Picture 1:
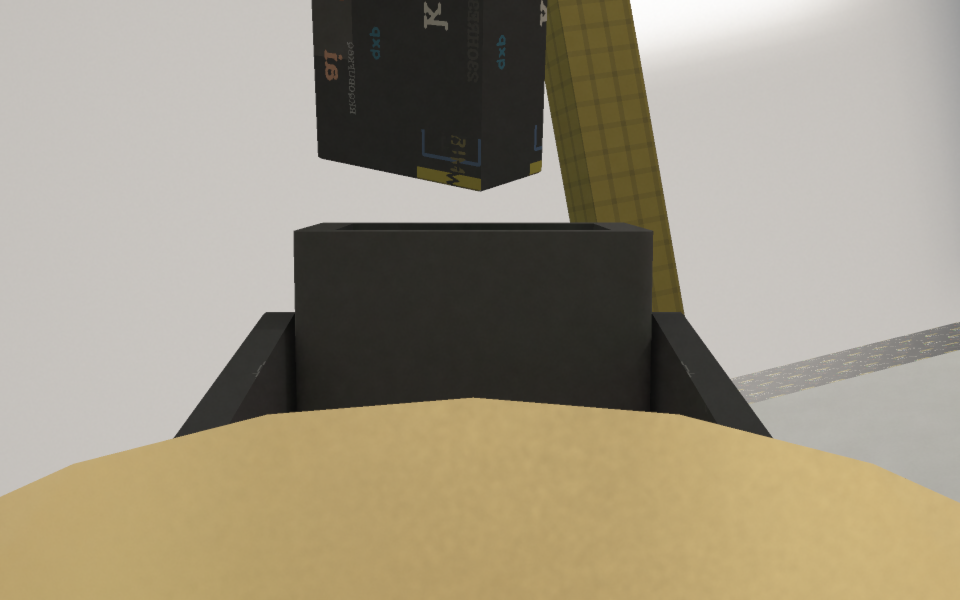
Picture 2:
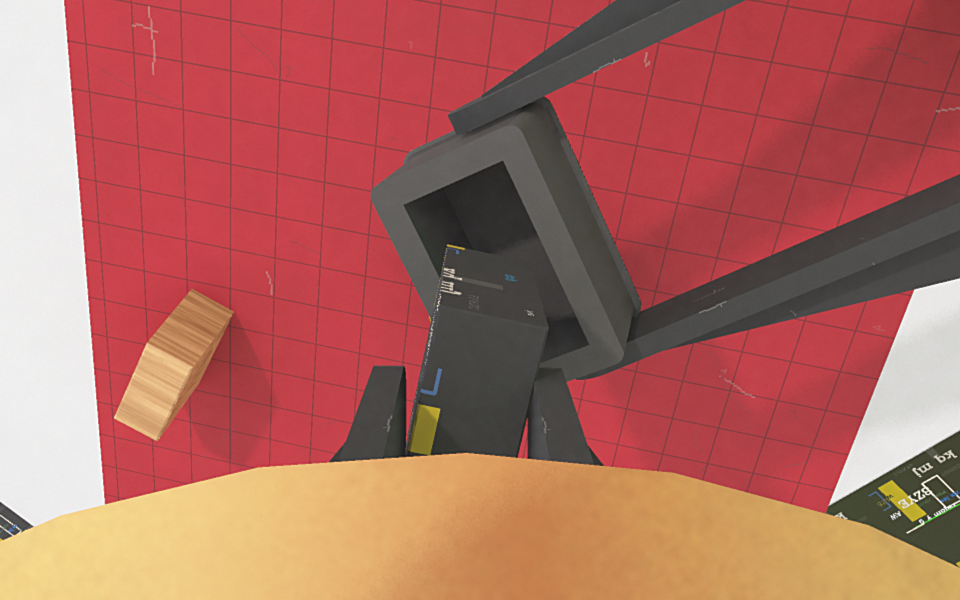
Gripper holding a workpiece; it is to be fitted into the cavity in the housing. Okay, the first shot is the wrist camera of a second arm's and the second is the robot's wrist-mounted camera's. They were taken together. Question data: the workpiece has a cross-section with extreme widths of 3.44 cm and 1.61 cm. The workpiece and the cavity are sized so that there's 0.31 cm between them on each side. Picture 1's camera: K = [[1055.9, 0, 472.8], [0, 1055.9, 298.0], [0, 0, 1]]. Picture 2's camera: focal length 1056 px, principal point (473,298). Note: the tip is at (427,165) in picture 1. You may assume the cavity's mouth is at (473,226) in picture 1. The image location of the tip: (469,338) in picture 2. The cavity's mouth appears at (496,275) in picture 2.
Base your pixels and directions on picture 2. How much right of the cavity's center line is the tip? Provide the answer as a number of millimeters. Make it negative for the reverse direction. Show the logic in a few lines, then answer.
Tip at (469,338), cavity at (496,275)
Gap along the axis ≈ 9.6 mm
Pushed straight in, it lands at (480,321)
Its miss has a component of 16.5 px left
Scale that way ≈ 4.89 px/mm
Offset = 16.5 / 4.89 = 3.4 mm
Answer: -3.4

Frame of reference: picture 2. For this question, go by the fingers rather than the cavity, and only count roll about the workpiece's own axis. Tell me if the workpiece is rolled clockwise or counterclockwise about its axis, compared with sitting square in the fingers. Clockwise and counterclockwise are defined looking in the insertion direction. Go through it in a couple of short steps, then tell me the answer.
Across its tip, its midline runs from (429,329) to (509,346)
Square in the fingers, that would run from (428,337) to (510,338)
So it's rolled about 11° clockwise
Answer: Clockwise

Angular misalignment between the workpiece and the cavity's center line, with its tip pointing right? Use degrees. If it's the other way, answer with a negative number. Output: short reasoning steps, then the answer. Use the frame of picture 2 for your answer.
Tip at (469,338)
50 mm back along its center line: (468,424)
If it were straight, that would be at (397,457)
The difference has a component of 70.0 px right
At about 6.52 px/mm, that's 70.0 / 6.52 = 10.7 mm
Its rear end leans asin(10.7 / 50) = 12° that way, so its tip points left
Answer: -12

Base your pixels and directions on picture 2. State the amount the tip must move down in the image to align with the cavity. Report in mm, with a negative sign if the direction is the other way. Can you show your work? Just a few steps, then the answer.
Tip at (469,338), cavity at (496,275)
Gap along the axis ≈ 9.6 mm
Pushed straight in, it lands at (480,321)
Its miss has a component of 47.3 px down in the image
Scale that way ≈ 4.7 px/mm
Offset = 47.3 / 4.7 = 10.1 mm
Answer: -10.1

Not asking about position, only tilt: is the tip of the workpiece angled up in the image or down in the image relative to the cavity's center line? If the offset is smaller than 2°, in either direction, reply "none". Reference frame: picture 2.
Down

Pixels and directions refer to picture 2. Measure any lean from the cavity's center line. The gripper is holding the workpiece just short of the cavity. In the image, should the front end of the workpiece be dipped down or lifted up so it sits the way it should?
up

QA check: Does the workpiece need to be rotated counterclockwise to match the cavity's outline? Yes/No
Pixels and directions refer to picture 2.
Yes
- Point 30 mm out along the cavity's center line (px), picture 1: (473,32)
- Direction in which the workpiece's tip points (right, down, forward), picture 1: [-0.01, 0.94, 0.35]
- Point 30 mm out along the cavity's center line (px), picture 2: (462,327)
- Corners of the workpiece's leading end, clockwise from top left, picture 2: (447,244), (529,261), (490,428), (411,412)
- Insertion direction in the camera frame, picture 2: [0.21, -0.32, 0.92]
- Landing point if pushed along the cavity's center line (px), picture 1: (427,224)

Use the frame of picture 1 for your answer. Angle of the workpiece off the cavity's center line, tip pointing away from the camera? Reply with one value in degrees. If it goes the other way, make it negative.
14

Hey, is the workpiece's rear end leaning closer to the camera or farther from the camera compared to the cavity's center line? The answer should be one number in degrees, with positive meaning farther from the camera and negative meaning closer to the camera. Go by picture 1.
-14
